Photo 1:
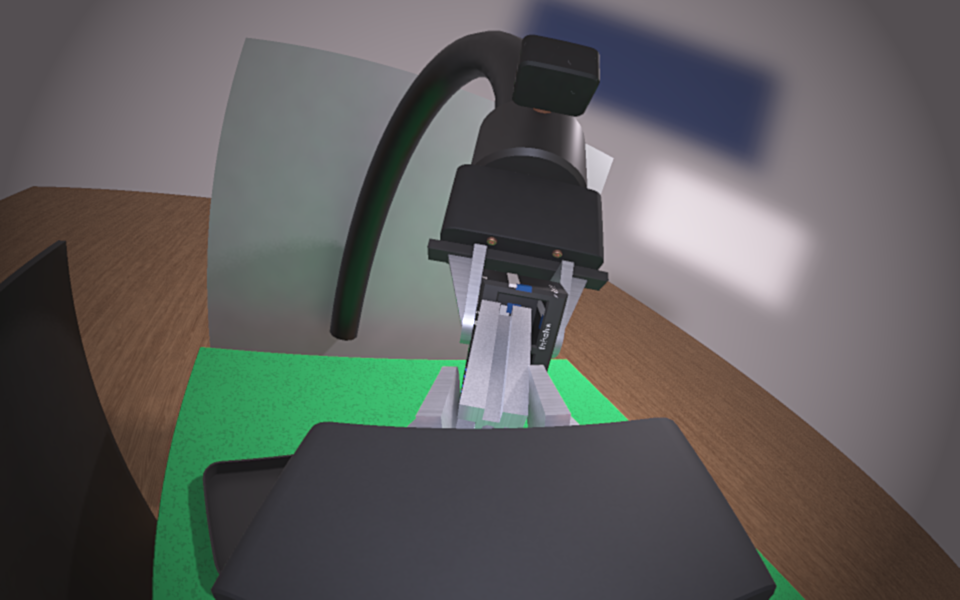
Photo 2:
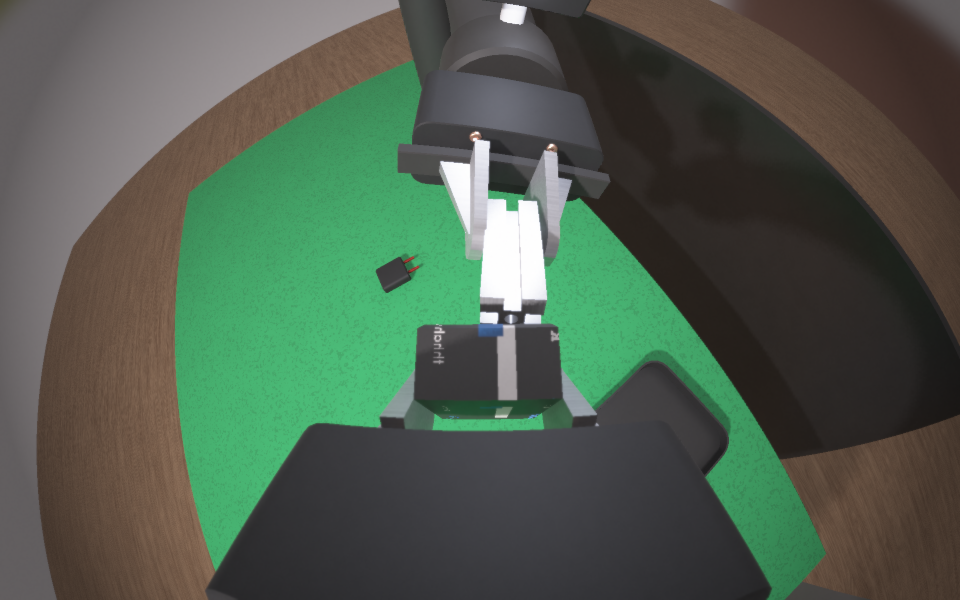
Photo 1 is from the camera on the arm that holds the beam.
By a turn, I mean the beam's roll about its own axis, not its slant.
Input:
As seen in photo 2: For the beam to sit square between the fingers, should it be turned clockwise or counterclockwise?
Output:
Clockwise

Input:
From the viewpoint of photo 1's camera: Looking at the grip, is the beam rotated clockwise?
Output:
Yes
